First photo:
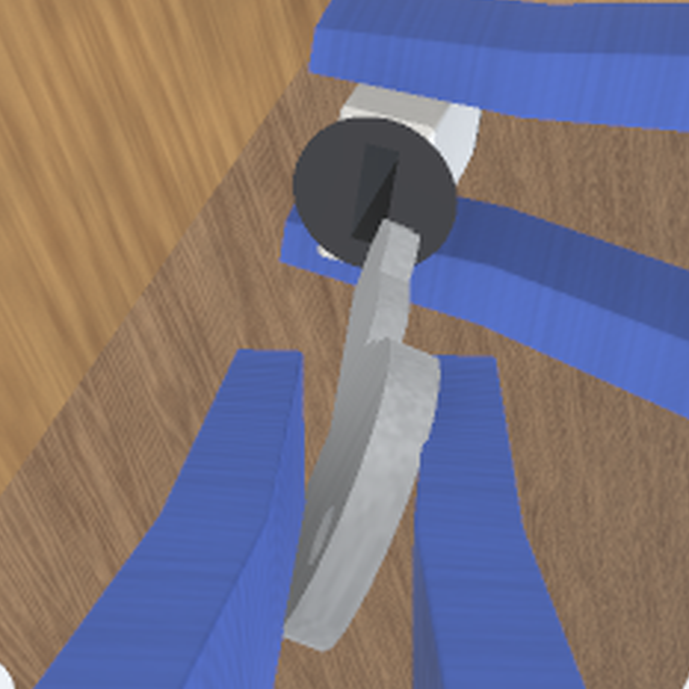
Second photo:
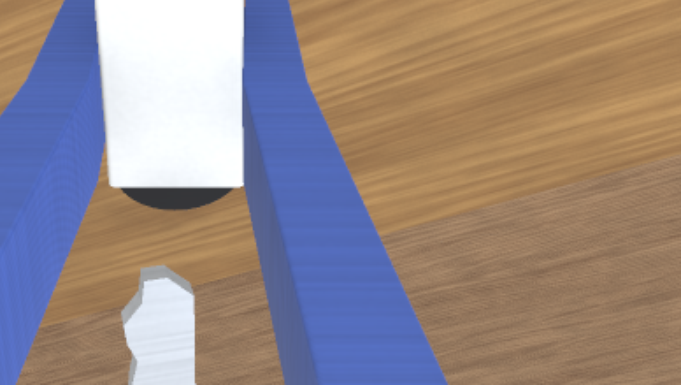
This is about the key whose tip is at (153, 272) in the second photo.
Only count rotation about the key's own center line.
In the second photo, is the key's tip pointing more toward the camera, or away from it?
toward
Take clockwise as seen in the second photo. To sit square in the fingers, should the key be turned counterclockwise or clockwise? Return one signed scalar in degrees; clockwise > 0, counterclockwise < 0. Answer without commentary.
23.0
